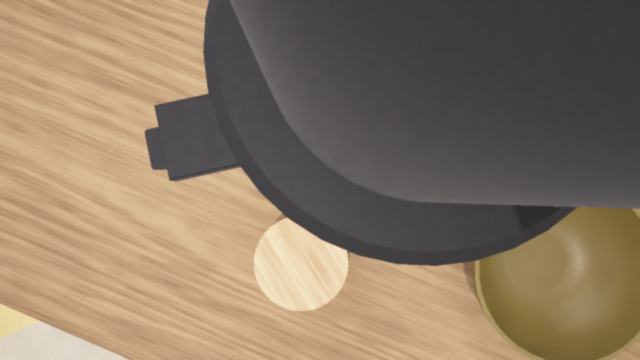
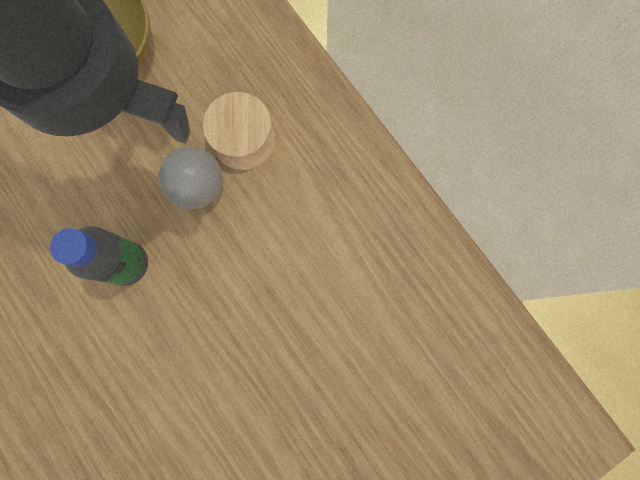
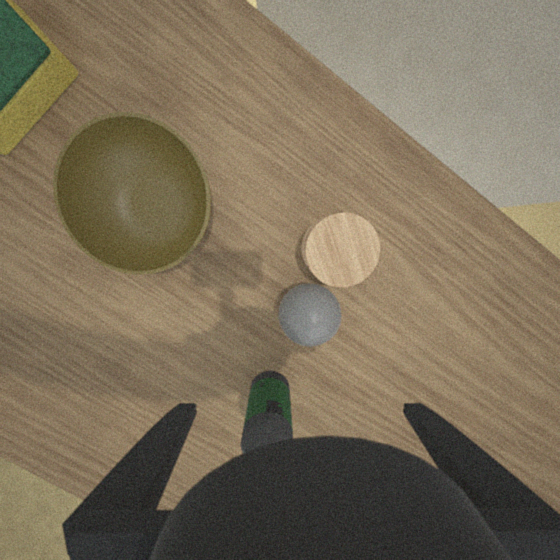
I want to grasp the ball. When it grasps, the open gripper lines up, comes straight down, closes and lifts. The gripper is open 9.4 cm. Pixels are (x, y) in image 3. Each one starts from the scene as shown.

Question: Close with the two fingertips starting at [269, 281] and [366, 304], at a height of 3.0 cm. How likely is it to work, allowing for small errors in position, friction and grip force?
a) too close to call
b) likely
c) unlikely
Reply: c

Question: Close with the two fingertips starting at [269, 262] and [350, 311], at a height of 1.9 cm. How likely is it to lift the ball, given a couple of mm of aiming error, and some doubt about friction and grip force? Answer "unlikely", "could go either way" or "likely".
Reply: unlikely
